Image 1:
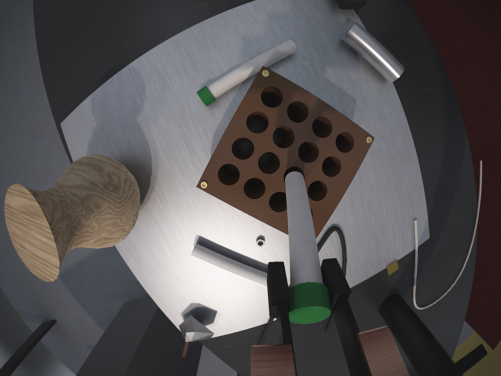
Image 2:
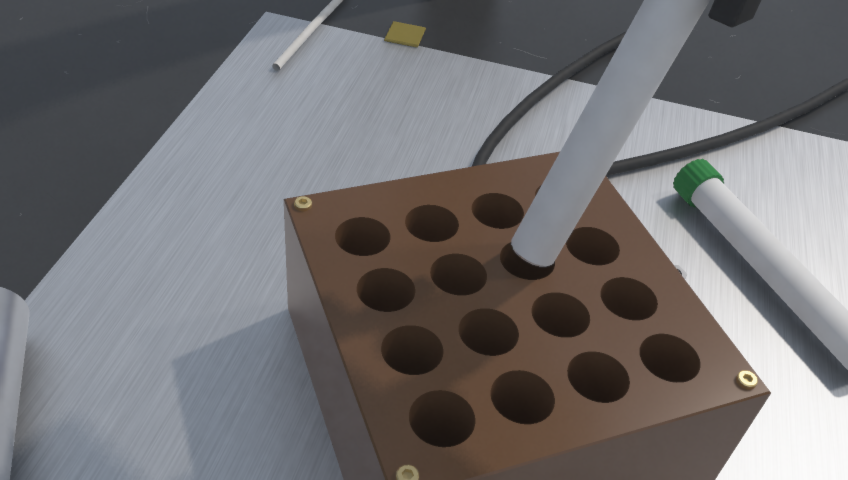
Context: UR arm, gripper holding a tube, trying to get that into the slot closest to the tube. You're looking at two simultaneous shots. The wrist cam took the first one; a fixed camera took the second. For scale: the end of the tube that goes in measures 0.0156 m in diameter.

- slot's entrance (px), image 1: x=294, y=177
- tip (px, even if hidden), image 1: x=294, y=179
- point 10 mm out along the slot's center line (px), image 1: x=296, y=179
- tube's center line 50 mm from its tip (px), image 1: x=299, y=218
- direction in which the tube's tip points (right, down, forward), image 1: [0.10, -0.51, 0.85]
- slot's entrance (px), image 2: x=527, y=259
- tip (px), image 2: x=531, y=252
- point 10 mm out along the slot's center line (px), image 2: x=532, y=237
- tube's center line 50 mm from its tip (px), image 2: x=605, y=123
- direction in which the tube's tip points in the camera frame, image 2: [-0.38, 0.78, 0.51]
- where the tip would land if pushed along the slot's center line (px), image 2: x=530, y=258
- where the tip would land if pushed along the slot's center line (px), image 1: x=293, y=178
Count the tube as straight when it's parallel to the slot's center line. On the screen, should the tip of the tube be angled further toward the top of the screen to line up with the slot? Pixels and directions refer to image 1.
No
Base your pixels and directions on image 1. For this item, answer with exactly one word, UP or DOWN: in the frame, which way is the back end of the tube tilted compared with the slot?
DOWN
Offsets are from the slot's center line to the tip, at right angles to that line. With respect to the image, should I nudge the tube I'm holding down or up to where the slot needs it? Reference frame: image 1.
up
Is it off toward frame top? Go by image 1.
No
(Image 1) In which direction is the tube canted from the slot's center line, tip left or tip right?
right
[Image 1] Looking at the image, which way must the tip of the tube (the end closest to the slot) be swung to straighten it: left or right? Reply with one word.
left
